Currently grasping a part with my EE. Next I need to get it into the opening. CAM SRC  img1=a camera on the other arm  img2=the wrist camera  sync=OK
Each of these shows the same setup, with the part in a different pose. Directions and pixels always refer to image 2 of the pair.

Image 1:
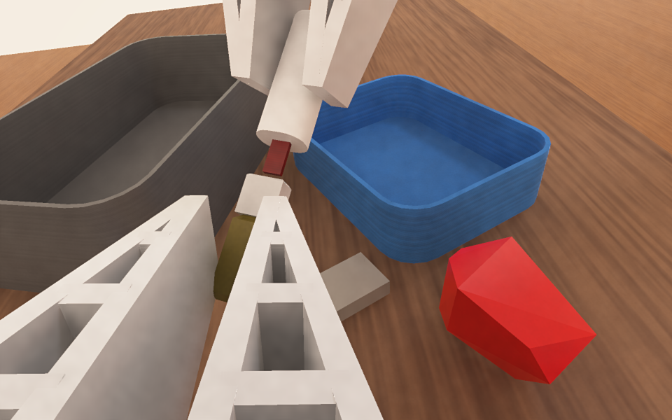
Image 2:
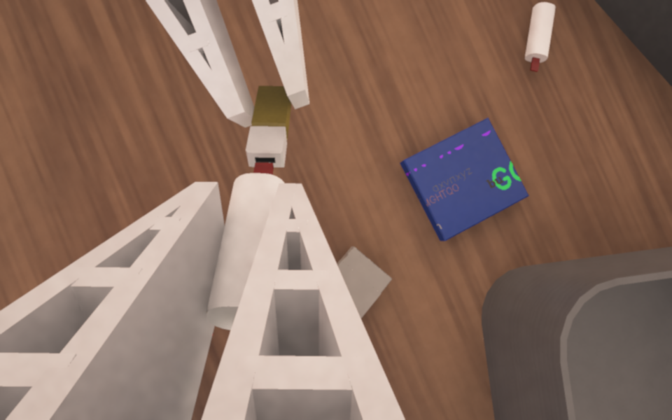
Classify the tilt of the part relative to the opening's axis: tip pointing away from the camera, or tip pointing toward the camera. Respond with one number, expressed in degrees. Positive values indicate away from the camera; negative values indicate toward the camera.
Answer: 0.0

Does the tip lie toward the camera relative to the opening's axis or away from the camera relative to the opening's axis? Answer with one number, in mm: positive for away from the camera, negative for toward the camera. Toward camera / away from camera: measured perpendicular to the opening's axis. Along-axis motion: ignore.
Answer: 0.0

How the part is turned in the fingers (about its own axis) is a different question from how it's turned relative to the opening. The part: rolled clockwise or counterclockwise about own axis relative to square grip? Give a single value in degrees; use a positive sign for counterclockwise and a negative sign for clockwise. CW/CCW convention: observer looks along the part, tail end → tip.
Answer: 0.0

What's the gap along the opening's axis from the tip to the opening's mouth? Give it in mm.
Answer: 1.3 mm

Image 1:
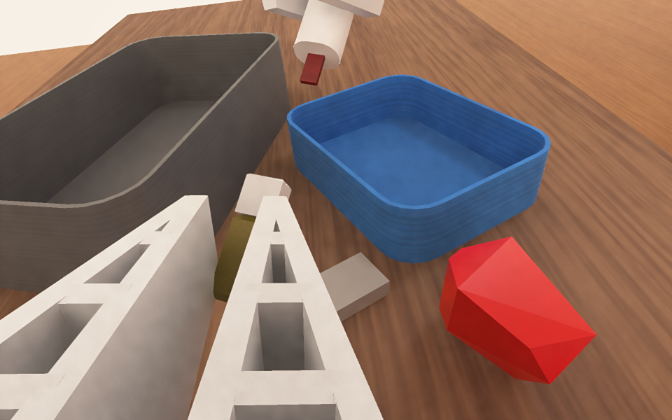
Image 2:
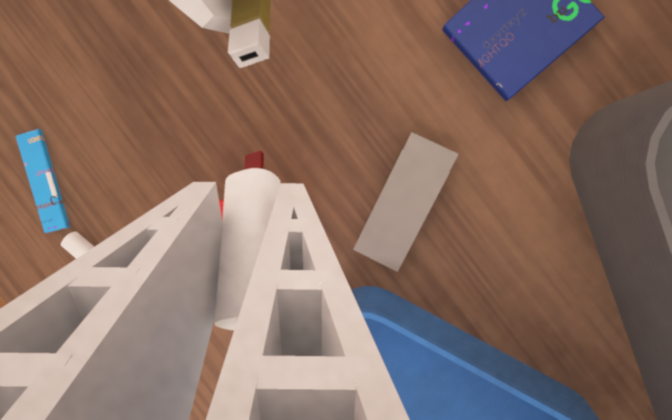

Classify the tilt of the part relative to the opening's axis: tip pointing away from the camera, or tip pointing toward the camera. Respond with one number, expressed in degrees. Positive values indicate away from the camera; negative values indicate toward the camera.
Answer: 0.0

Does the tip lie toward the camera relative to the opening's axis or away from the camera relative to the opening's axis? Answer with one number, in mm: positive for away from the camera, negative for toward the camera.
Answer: +3.3

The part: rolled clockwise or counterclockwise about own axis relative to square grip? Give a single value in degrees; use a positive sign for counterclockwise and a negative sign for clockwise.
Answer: +24.5

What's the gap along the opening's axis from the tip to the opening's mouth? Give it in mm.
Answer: 24.1 mm

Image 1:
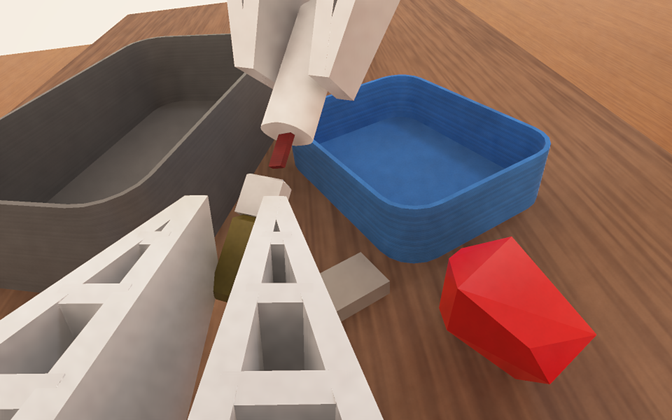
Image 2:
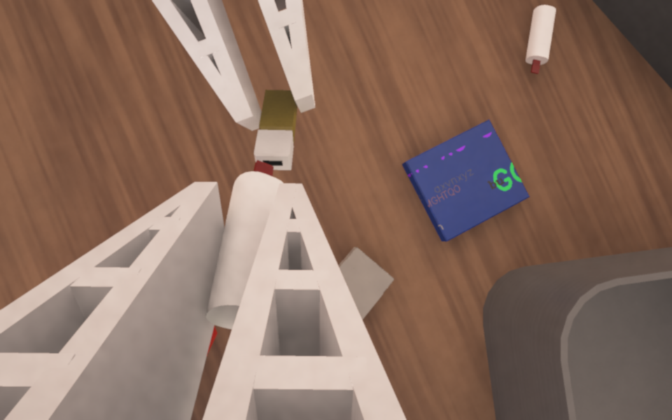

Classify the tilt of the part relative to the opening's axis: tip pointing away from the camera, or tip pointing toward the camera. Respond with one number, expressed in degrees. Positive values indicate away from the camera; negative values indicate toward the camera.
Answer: 0.0

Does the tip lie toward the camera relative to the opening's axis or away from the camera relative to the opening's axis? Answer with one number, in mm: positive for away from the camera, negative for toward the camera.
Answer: -1.5

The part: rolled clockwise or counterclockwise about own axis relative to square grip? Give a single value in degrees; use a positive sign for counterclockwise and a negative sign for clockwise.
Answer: -30.5

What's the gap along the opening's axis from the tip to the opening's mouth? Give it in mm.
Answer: 2.2 mm

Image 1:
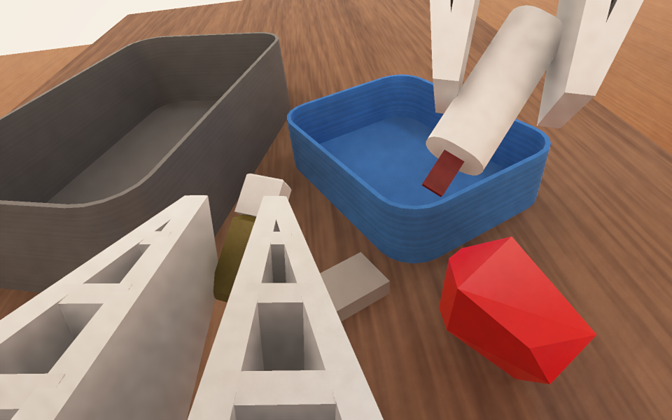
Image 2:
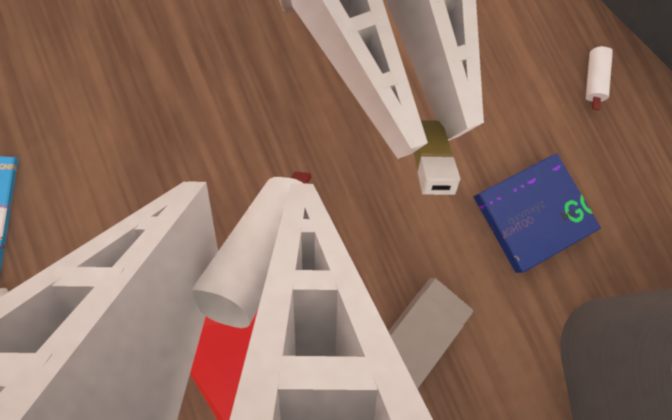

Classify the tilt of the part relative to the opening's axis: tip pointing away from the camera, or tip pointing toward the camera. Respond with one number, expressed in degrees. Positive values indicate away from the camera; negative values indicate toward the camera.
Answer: +3.1

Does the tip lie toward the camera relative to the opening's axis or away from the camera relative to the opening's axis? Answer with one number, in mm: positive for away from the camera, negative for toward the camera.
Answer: -9.9

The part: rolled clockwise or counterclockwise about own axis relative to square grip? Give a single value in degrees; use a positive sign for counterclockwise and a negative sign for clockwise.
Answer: +11.5

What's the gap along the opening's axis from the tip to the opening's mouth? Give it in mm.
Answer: 2.0 mm

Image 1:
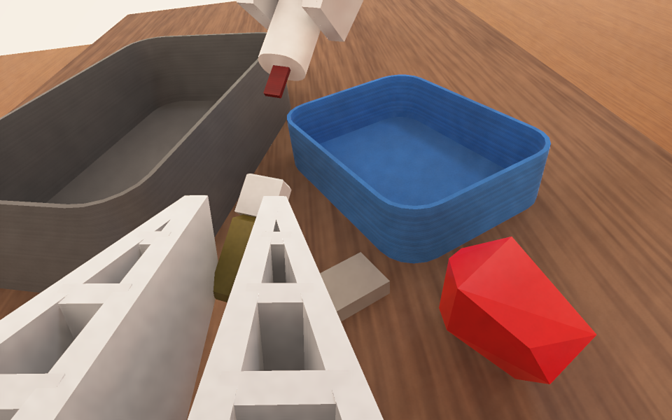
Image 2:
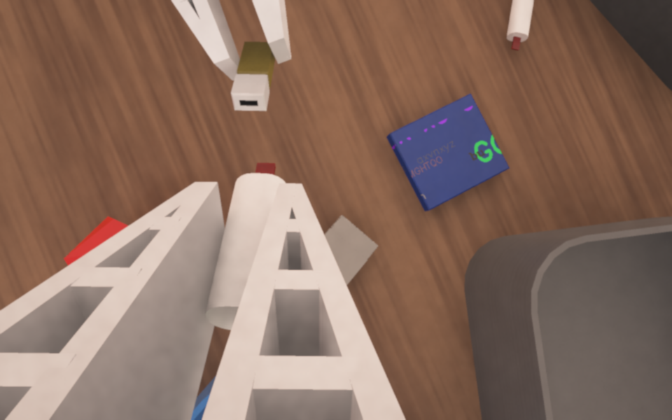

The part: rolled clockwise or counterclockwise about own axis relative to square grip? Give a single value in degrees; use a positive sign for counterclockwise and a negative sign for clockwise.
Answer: 0.0

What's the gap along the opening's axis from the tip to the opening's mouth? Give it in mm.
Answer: 18.6 mm
